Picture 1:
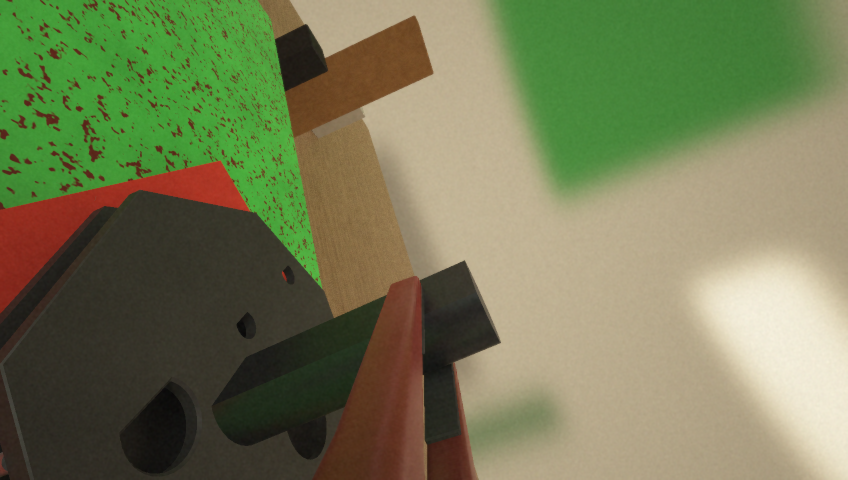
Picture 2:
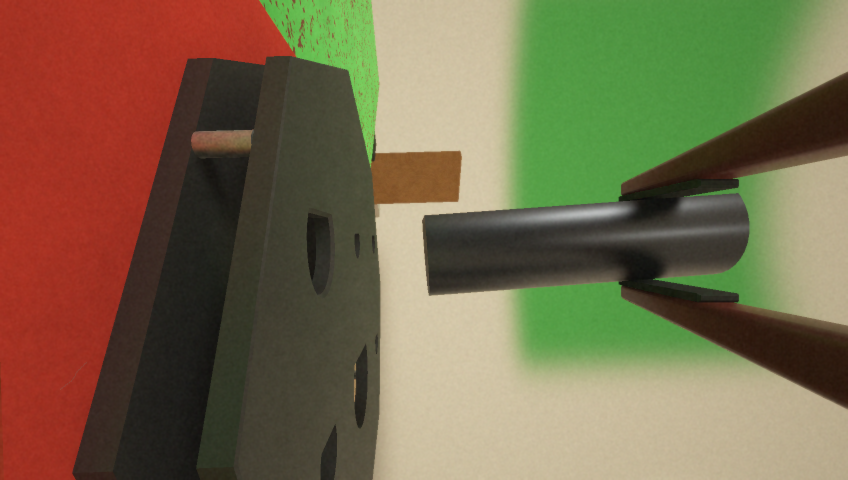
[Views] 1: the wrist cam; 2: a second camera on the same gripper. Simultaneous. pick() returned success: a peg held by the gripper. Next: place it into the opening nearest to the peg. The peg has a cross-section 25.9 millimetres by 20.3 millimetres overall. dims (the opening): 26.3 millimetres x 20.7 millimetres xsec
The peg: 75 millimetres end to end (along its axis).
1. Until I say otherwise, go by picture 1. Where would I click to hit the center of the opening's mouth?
[165, 423]

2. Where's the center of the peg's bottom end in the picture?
[244, 398]

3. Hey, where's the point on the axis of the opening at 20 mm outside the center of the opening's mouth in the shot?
[222, 401]

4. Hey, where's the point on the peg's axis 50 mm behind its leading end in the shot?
[397, 332]

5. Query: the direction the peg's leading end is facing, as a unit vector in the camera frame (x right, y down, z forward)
[-0.90, 0.41, 0.11]

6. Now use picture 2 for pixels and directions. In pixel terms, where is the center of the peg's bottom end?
[425, 246]

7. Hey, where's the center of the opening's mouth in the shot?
[322, 243]

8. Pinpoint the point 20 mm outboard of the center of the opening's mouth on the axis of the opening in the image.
[399, 241]

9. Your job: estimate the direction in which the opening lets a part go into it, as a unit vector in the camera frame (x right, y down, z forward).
[-1.00, 0.03, -0.01]

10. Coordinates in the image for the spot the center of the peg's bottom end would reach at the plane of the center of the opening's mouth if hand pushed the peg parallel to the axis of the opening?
[322, 249]

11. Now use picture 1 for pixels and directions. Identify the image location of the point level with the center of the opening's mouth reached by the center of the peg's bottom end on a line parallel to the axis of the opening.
[168, 426]

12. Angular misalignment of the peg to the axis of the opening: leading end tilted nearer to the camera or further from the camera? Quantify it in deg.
0°

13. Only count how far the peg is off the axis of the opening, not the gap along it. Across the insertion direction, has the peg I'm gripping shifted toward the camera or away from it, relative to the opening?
It has shifted away from the camera.

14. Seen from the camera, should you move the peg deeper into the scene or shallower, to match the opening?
Shallower

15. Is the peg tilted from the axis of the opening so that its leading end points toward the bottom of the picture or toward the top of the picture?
down

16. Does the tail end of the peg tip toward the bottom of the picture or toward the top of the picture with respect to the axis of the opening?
up

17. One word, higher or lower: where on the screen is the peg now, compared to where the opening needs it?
lower

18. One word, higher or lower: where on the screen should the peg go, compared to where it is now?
higher
